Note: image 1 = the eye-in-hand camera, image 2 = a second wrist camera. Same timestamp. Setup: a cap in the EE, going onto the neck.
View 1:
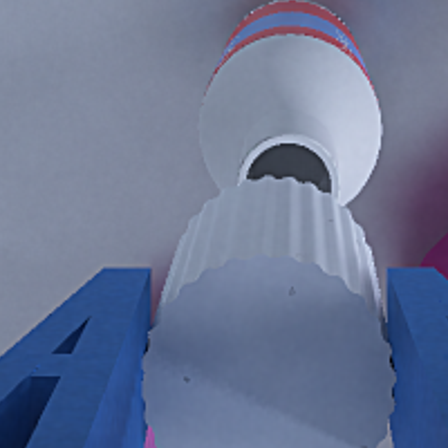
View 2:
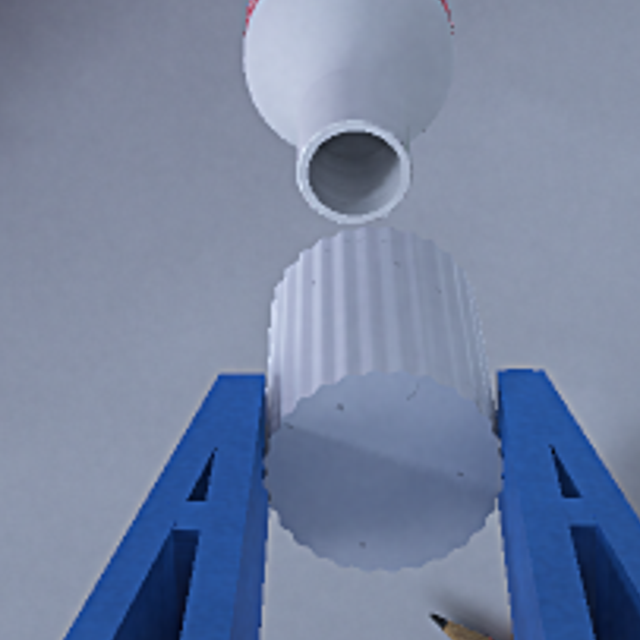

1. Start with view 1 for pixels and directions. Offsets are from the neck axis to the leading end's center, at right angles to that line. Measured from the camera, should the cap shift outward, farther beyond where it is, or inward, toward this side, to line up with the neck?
Inward

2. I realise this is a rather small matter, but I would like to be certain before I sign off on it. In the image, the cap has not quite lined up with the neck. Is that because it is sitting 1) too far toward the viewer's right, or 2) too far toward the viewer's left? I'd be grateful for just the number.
2
